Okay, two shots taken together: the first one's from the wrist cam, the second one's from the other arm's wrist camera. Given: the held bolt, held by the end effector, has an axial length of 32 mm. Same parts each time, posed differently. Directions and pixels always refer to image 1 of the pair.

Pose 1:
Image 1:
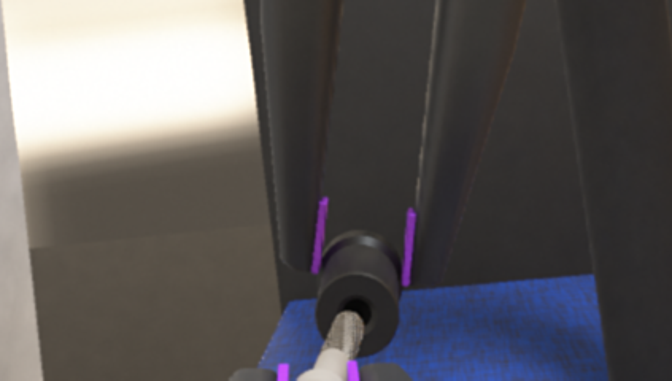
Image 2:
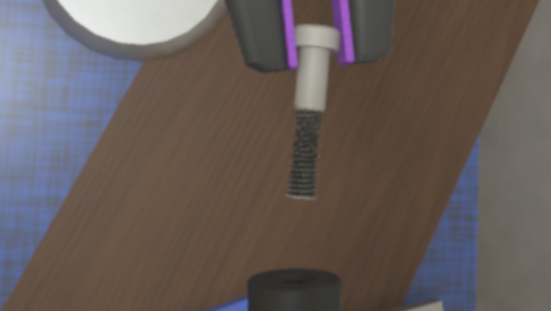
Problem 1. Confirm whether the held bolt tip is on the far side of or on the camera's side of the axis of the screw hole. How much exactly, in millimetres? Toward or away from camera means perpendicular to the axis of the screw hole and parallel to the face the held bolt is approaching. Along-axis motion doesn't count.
Camera's side, 3 mm
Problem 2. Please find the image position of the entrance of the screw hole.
[356, 315]

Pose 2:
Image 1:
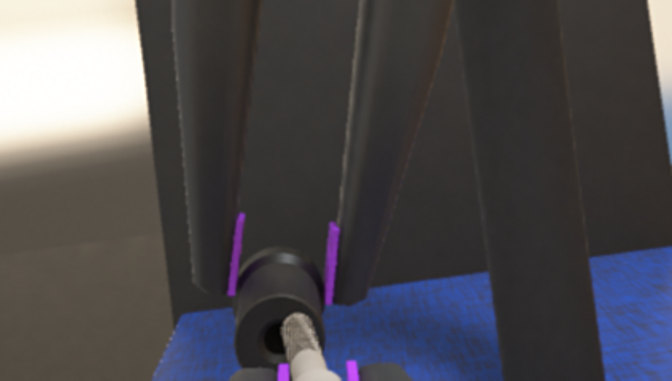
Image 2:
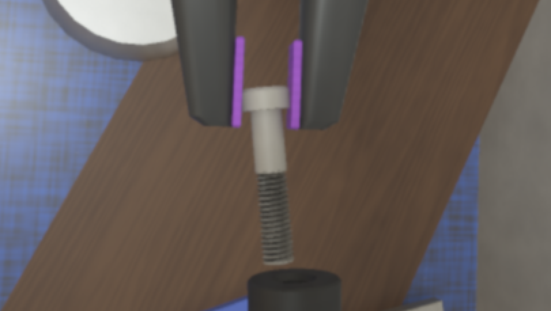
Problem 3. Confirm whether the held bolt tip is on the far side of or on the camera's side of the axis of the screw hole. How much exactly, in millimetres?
Camera's side, 4 mm
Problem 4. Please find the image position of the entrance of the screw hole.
[279, 341]

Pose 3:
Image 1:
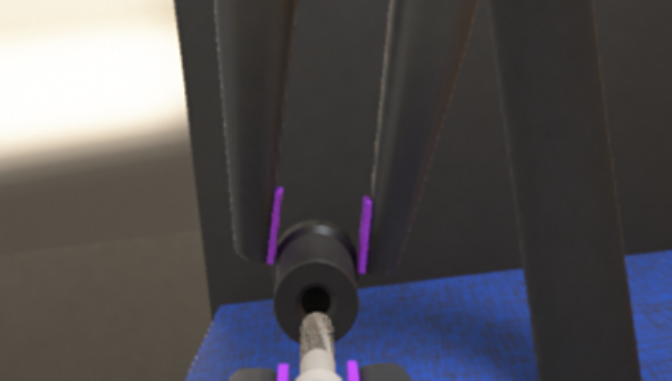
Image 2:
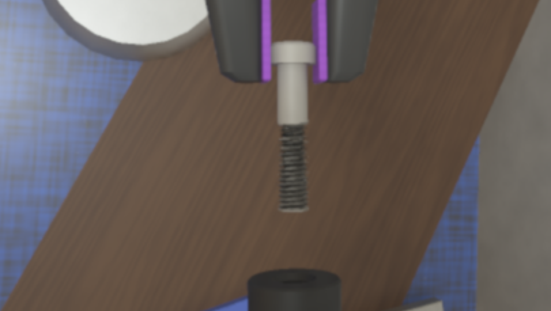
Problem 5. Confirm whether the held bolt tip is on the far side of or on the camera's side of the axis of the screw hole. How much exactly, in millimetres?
0 mm
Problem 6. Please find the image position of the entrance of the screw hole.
[316, 303]
